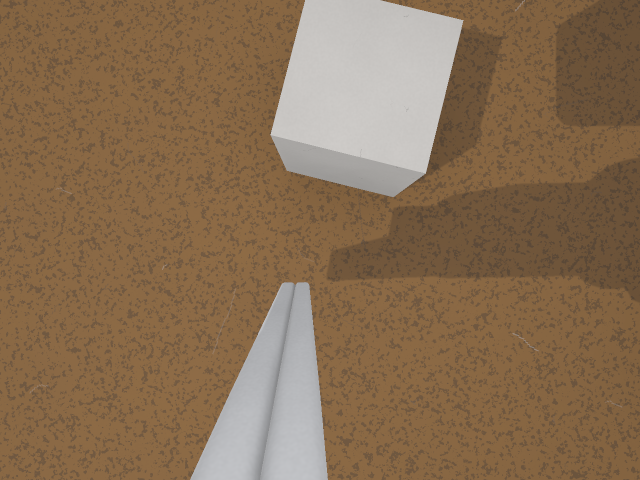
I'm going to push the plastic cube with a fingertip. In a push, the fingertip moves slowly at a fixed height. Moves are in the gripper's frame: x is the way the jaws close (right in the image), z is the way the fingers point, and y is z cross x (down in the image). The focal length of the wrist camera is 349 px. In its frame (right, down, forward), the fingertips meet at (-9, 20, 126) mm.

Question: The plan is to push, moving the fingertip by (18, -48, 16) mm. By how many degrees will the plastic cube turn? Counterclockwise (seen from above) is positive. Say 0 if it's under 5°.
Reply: 0

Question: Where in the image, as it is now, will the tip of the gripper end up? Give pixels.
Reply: (343, 154)

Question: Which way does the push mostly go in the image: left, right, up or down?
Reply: up

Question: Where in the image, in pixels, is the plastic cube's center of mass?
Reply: (358, 109)
